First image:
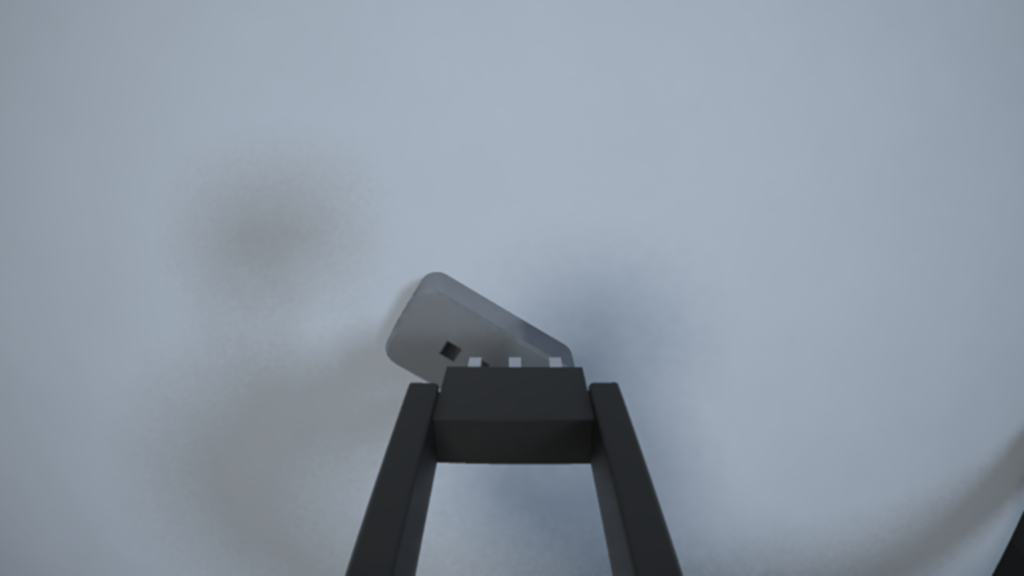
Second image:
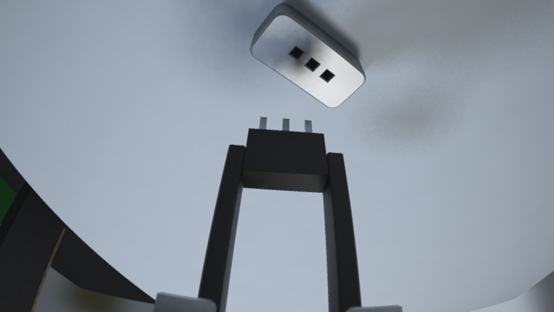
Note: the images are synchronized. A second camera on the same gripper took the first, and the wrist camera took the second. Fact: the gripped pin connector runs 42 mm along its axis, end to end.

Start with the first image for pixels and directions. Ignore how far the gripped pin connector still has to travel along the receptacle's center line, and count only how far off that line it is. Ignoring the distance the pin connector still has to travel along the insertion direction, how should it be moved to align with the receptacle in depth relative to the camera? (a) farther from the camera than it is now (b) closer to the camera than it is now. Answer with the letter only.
a

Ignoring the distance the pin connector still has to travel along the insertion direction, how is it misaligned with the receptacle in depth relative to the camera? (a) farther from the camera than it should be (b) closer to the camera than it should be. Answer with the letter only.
b

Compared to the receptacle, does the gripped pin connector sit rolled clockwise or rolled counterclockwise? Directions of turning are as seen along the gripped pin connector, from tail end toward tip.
counterclockwise

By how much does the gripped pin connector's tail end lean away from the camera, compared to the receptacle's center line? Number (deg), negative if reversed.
-0.7

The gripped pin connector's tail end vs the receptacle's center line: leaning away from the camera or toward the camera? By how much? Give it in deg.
toward, 0.7°

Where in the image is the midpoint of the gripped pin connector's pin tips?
[515, 362]

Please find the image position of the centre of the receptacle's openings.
[478, 368]

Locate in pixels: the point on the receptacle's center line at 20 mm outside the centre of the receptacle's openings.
[474, 395]

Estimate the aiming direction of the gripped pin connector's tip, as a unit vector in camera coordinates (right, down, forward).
[0.02, -0.32, 0.95]

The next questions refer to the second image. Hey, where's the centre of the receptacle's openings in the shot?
[312, 64]

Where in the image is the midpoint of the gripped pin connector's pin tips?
[285, 121]

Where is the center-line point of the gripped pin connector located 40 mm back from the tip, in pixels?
[284, 177]

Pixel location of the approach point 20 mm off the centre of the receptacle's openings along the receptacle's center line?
[314, 81]

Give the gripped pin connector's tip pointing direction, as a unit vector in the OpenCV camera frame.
[0.03, -0.72, 0.70]

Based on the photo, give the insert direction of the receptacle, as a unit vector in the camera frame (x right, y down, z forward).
[0.05, -0.71, 0.71]

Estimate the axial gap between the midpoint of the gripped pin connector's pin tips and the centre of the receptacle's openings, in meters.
0.033 m

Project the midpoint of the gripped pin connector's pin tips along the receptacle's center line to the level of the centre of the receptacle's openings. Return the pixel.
[286, 89]

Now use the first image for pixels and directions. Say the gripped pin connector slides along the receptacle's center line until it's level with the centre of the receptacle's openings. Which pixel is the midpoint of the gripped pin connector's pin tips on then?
[514, 321]
